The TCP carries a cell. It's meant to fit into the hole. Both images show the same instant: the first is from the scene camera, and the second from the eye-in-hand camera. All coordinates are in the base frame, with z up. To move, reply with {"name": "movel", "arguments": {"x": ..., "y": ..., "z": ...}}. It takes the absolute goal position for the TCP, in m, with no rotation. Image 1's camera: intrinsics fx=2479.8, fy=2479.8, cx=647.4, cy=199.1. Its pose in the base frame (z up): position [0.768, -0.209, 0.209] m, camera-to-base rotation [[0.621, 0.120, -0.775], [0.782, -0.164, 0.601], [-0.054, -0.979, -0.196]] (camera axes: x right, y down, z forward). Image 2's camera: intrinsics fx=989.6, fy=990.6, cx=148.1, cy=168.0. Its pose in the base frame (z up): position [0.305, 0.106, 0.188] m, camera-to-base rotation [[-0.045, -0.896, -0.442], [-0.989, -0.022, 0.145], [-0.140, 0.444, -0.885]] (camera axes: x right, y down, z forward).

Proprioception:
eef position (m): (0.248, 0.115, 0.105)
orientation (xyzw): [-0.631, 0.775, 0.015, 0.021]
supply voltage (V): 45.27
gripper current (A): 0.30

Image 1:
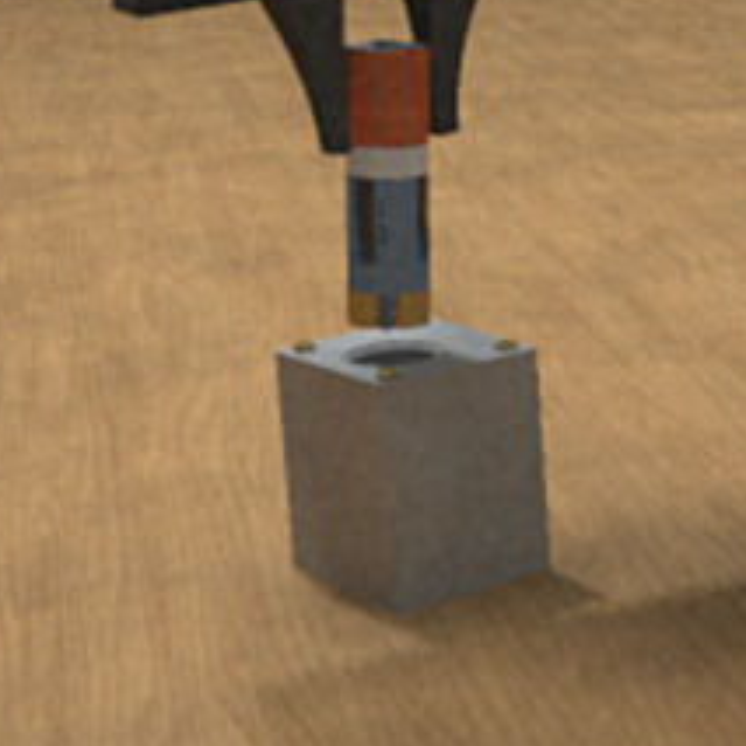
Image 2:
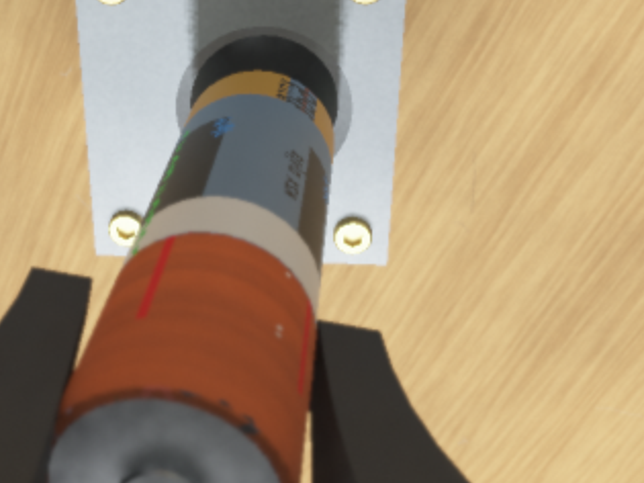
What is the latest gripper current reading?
0.30 A
